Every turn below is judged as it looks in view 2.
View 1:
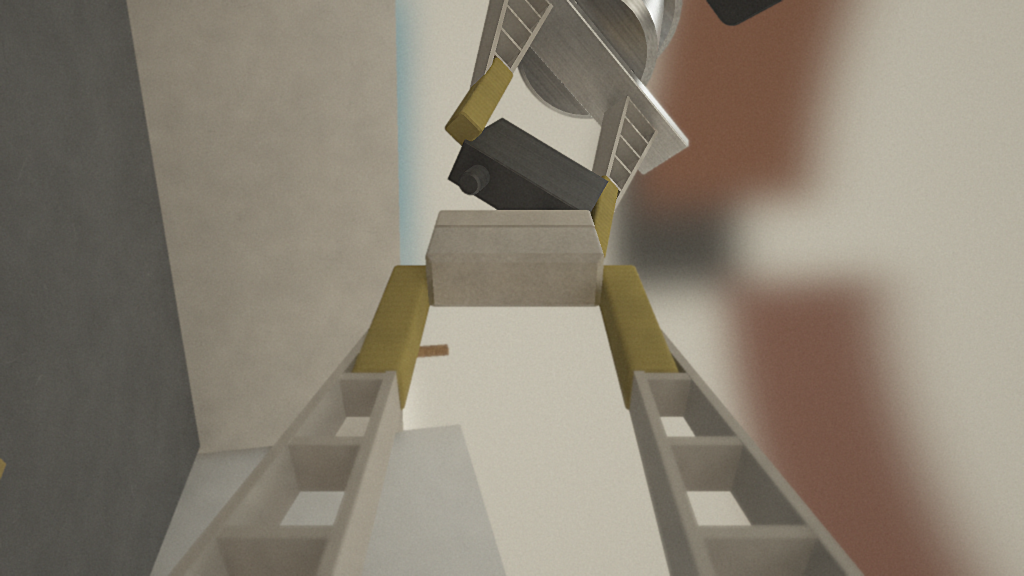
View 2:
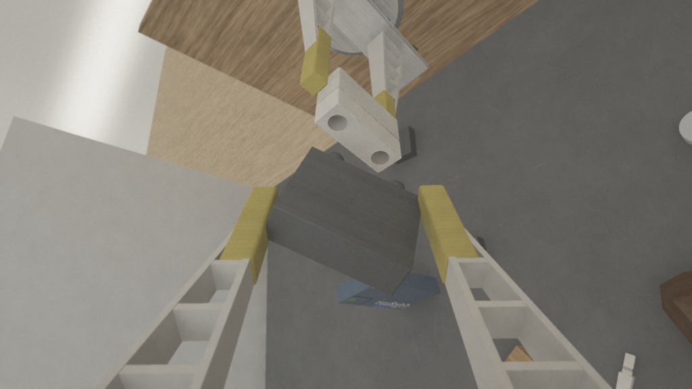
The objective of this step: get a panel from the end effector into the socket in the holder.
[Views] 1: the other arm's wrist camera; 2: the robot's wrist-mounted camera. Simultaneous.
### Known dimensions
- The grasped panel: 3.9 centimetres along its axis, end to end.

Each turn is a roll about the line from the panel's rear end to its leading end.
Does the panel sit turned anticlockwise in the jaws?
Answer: No
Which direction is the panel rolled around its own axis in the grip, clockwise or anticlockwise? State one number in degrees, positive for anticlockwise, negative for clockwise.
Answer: -21
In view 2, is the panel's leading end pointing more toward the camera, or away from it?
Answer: Away
